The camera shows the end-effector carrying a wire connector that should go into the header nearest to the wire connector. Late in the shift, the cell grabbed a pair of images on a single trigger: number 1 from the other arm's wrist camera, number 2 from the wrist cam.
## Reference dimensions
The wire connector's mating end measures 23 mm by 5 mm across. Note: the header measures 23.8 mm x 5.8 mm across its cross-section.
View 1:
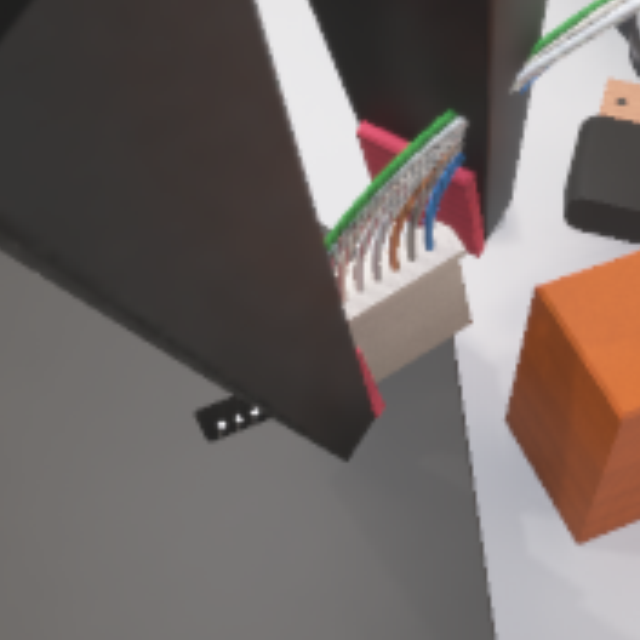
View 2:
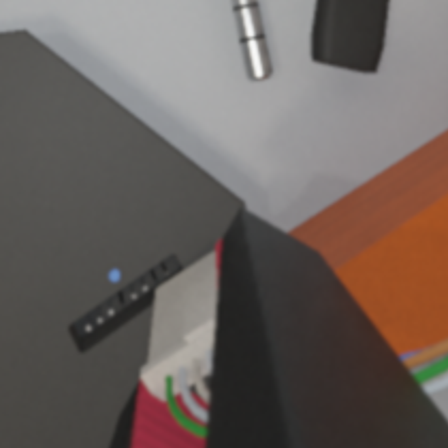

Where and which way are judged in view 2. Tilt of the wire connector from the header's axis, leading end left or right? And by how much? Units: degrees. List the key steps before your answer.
Leading end at (212, 266)
10 mm back along its center line: (213, 295)
If it were straight, that would be at (222, 279)
The difference has a component of 8.7 px left
At about 5.46 px/mm, that's 8.7 / 5.46 = 1.6 mm
Its rear end leans asin(1.6 / 10) = 9° that way, so its leading end points right
=> right, 9 degrees
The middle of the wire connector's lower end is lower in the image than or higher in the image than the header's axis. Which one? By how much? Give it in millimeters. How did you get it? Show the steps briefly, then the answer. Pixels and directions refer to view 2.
Leading end at (212, 266), header at (128, 302)
Gap along the axis ≈ 3.7 mm
Pushed straight in, it lands at (208, 262)
Its miss has a component of 36.1 px up in the image
Scale that way ≈ 5.64 px/mm
Offset = 36.1 / 5.64 = 6.4 mm
=> higher, 6.4 mm
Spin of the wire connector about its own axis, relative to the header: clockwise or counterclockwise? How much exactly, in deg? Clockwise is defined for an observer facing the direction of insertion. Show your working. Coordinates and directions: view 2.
Across its leading end, its midline runs from (162, 299) to (261, 234)
Matched to the header, that would run from (160, 296) to (263, 237)
So it's rolled about 3° counterclockwise
=> counterclockwise, 3 degrees
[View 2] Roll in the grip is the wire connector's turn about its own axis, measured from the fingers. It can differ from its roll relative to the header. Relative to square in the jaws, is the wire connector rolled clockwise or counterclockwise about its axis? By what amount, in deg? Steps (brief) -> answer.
Across its leading end, its midline runs from (162, 299) to (261, 234)
Square in the fingers, that would run from (182, 318) to (242, 215)
So it's rolled about 27° clockwise
=> clockwise, 27 degrees
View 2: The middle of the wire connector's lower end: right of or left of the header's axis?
right
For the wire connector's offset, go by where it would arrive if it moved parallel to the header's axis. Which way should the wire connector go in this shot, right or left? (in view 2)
It should go left.
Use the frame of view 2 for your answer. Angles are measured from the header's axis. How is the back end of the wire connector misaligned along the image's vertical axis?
Tilted down
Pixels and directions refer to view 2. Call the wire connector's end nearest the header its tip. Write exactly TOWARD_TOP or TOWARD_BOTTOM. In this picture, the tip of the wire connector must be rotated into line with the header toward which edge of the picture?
TOWARD_BOTTOM
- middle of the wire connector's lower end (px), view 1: (394, 352)
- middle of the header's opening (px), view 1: (279, 396)
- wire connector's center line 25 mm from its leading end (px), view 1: (369, 283)
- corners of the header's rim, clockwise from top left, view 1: (192, 411), (346, 351), (364, 381), (208, 444)
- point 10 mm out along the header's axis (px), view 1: (277, 355)
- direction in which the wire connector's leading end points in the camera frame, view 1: [0.16, 0.39, 0.91]
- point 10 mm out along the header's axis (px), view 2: (132, 317)
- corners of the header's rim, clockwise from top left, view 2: (66, 326), (174, 252), (188, 279), (80, 355)
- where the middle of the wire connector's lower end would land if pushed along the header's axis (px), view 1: (393, 367)
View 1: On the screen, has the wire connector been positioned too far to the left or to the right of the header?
It has been positioned too far to the right.
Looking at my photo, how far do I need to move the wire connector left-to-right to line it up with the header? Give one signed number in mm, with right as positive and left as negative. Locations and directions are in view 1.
-16.0 mm
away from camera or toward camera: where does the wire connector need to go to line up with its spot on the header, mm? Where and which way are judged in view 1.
toward camera, 5.4 mm
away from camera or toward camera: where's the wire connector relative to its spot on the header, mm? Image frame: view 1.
away from camera, 5.4 mm
